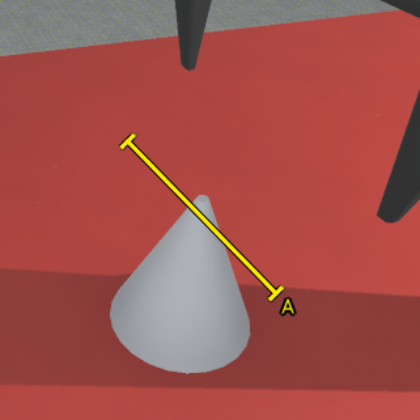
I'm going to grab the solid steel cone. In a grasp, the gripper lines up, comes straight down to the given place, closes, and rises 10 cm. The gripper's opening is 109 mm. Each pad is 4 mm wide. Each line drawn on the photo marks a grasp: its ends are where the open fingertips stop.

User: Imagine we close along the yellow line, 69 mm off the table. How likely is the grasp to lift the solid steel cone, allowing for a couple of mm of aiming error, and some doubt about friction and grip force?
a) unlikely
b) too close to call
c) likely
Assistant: a
